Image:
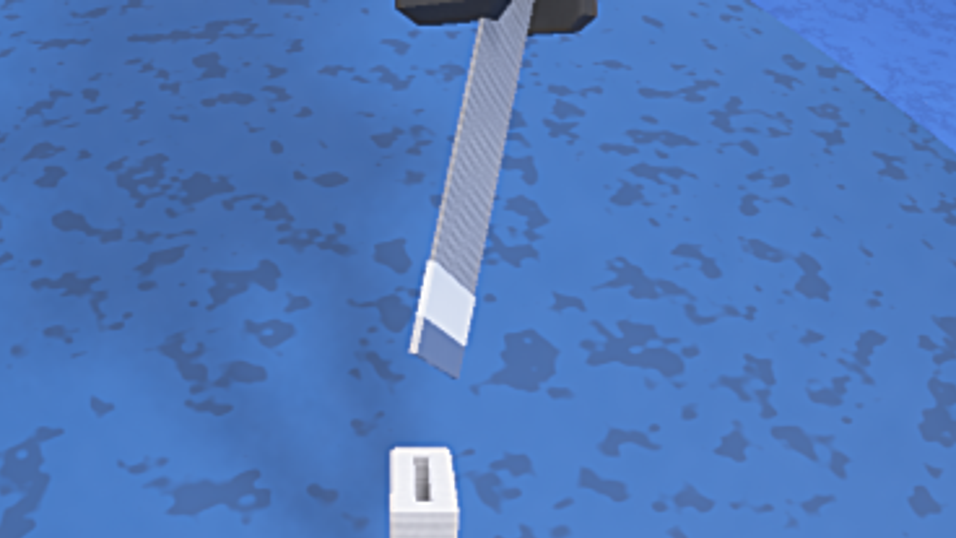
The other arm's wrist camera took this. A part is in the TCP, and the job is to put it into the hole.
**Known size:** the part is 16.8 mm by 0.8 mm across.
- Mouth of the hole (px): [422, 475]
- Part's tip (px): [435, 366]
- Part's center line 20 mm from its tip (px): [470, 195]
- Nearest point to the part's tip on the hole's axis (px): [422, 383]
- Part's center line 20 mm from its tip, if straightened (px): [436, 186]
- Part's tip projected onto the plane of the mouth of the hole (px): [434, 452]
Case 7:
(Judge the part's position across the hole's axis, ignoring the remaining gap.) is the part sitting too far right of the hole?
yes
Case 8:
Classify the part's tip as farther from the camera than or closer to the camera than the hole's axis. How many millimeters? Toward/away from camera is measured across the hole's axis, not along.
9.0 mm farther
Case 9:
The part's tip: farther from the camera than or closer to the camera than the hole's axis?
Farther
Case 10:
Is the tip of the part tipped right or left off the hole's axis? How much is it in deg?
11° left
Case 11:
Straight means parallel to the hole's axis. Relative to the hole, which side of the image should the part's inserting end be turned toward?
Right
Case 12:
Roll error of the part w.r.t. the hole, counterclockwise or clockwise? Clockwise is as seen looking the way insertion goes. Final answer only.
Clockwise
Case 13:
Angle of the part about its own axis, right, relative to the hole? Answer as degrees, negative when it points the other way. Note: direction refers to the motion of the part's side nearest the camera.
-20
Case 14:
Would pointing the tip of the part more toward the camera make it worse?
Yes
